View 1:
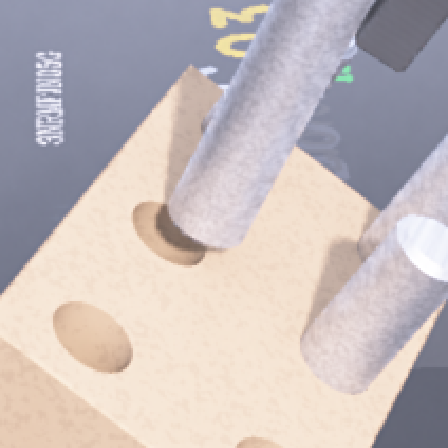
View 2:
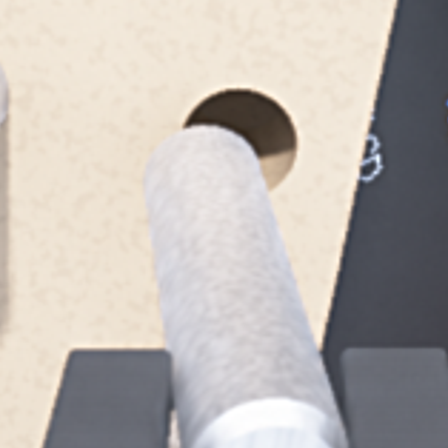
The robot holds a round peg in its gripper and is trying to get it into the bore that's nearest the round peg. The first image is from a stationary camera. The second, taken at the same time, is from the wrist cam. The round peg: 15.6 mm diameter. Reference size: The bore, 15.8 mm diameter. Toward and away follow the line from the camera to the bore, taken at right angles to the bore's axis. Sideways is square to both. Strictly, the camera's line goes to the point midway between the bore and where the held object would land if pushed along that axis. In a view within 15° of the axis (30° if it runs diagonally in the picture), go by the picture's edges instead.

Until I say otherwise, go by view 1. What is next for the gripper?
Swing the round peg's rear end 9° right and 5° towards the camera, pivoting on its tip. Move the round peg 4.2 mm left and 4.4 mm towards the camera. Then guide it straight in.
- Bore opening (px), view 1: (169, 233)
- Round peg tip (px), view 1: (202, 227)
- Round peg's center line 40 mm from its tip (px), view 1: (295, 53)
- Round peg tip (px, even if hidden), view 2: (200, 175)
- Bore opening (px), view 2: (238, 144)
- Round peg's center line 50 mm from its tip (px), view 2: (249, 387)
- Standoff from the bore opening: 2.7 mm
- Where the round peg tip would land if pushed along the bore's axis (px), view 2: (201, 168)
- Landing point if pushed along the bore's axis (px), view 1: (195, 236)
